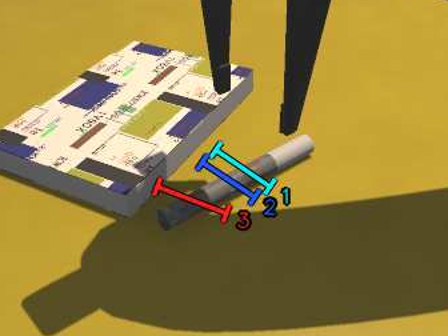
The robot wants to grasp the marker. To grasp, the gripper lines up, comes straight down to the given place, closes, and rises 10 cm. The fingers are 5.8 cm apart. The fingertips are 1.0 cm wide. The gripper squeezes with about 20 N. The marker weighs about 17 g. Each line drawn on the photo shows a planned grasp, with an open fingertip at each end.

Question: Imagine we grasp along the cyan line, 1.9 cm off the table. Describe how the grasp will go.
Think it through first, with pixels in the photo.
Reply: Open fingertips: [215, 150] and [269, 186]
Way in: clear.
Between the pads: nothing. They close 0.3 cm short of it.
Answer: The fingers miss it, and close on air.
